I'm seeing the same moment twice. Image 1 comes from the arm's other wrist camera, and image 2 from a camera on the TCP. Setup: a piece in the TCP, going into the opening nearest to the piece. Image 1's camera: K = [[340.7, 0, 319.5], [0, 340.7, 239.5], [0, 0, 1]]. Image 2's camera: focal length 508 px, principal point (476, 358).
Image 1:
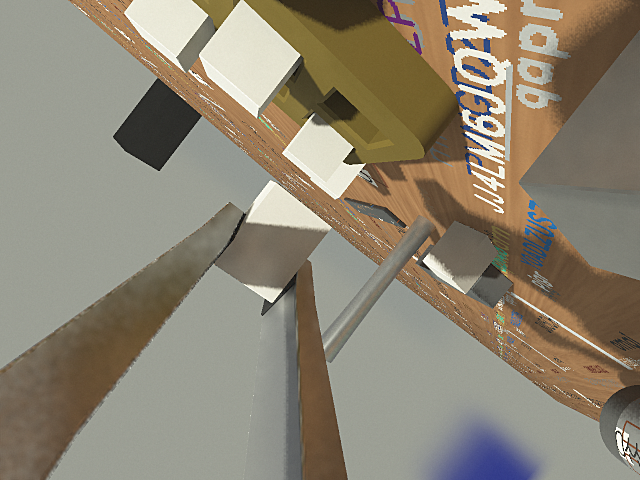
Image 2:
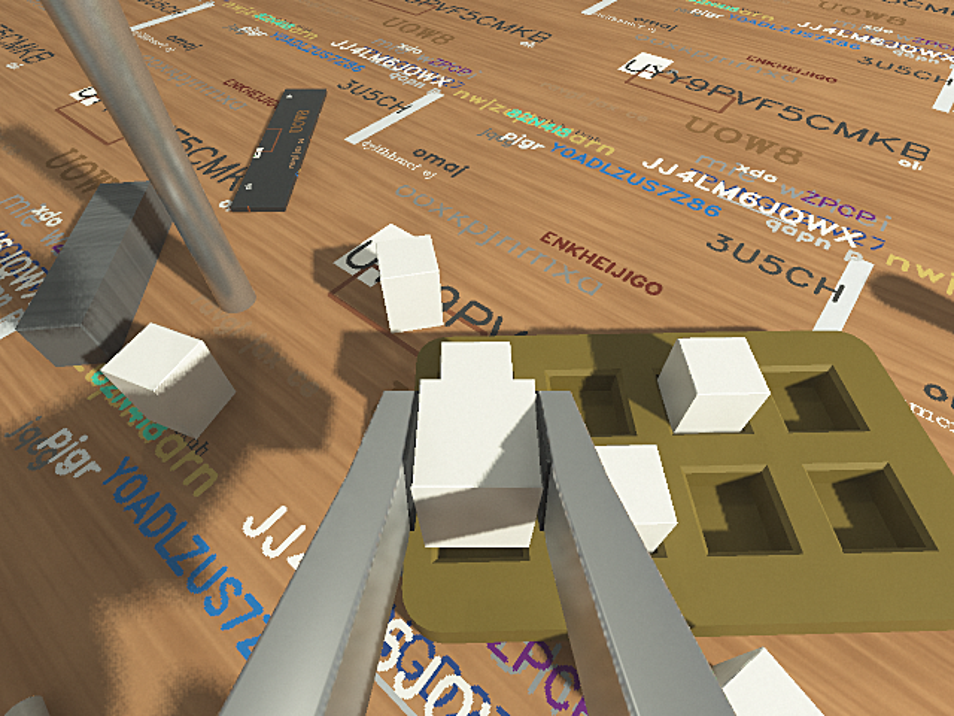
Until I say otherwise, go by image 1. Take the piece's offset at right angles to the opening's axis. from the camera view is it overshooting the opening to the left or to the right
to the right

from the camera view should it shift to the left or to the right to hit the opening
to the left

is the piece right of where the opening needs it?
yes

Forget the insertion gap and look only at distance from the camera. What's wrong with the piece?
Too close to the camera.
